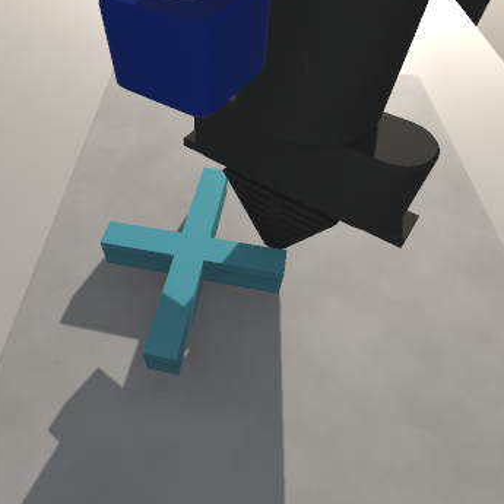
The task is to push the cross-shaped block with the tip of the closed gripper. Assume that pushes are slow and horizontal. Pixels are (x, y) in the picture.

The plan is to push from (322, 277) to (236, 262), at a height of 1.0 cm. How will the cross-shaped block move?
It slides along with almost no turn.
